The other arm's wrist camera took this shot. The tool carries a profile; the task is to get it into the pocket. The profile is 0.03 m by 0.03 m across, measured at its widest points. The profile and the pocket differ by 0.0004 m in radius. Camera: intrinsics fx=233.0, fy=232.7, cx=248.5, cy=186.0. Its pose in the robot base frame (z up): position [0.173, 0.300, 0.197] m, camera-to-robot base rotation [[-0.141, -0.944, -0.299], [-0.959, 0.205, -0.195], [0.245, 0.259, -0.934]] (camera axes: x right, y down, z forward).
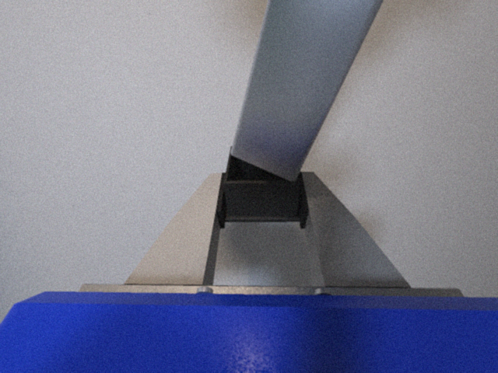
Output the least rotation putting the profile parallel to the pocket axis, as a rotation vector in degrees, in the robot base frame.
[-6, 5, 15]
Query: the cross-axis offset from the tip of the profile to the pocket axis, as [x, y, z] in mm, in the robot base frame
[1.2, 3.6, -3.2]
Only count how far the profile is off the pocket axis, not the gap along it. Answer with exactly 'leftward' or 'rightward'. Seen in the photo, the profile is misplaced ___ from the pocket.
rightward
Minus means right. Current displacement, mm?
-4.5 mm
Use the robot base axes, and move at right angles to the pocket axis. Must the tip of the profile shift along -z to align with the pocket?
Yes
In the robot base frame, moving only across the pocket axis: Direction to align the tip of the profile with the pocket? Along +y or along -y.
+y
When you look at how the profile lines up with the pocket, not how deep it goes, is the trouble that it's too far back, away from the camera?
No
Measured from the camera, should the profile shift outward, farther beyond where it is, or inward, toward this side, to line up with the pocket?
Outward
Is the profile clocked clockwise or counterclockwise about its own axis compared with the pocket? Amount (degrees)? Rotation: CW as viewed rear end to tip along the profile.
Clockwise, 18.9°
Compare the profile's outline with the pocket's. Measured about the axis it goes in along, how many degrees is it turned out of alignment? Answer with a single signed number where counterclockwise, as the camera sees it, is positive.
-18.9 degrees
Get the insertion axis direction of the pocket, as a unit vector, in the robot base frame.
[-0.93, 0.00, -0.36]
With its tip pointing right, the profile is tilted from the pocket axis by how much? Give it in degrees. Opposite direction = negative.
-17.2
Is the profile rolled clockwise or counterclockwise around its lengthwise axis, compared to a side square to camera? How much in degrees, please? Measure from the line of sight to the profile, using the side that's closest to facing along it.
Clockwise, 6.7°
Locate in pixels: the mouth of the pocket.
(261, 161)
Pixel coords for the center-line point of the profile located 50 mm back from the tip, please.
(317, 27)
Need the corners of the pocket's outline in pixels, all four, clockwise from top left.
(232, 146), (289, 145), (297, 180), (226, 180)
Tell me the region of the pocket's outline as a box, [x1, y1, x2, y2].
[226, 145, 297, 180]
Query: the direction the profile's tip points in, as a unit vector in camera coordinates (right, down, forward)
[-0.26, 0.75, 0.60]
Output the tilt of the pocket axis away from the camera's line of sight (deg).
57.8°
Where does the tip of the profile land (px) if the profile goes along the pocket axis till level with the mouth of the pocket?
(270, 163)
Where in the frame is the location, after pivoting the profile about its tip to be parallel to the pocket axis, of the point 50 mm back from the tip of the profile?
(273, 21)
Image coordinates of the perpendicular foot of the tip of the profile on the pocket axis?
(261, 151)
